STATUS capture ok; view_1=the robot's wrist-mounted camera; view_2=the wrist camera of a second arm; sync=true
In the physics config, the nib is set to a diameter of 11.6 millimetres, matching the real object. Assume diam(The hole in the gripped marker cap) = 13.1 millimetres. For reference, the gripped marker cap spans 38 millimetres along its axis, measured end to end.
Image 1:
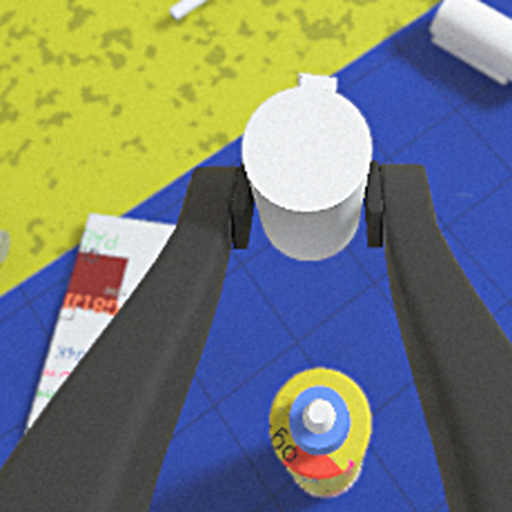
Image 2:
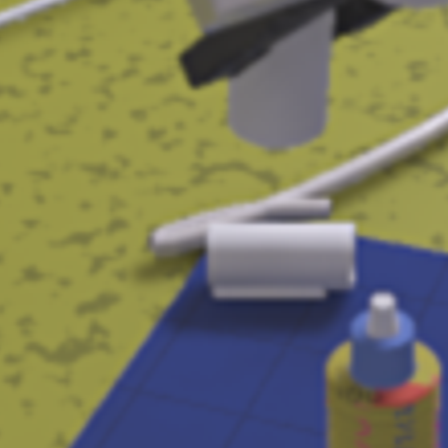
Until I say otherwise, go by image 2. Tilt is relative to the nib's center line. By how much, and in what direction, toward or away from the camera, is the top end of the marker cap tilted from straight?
4.4° toward the camera
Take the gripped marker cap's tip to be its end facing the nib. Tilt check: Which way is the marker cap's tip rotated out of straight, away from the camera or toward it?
The tip is rotated 4.4° away from the camera.
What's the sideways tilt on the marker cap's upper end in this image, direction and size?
Right, 4.0°
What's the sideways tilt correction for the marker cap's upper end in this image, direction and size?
Left, 4.0°
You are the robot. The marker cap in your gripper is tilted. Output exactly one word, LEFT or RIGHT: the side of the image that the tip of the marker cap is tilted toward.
LEFT
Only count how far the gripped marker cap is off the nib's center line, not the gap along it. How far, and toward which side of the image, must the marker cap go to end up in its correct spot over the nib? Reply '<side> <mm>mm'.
right 17.1mm
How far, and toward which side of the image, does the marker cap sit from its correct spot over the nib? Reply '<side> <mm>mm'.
left 17.1mm
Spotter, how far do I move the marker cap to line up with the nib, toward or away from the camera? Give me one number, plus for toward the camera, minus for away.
+24.5 mm
